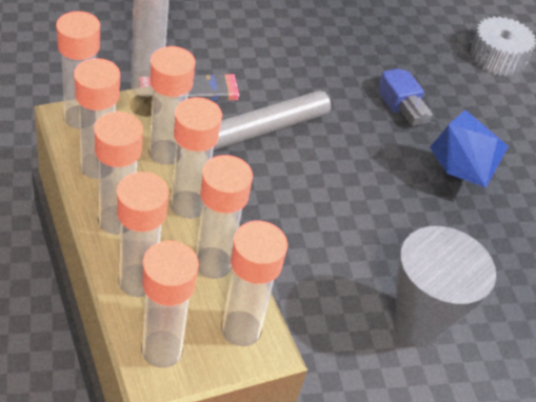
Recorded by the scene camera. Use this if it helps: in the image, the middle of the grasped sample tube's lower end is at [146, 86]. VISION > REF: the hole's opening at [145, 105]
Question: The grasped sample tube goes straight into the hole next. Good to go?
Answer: Yes. It's lined up and straight, so guide it straight in.
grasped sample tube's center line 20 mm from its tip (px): [148, 51]
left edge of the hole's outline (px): [129, 104]
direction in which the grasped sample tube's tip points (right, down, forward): [-0.07, 0.69, 0.72]
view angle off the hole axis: 46°
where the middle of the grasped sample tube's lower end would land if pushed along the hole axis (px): [145, 105]
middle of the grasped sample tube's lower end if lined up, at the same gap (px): [146, 86]
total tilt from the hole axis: 0°
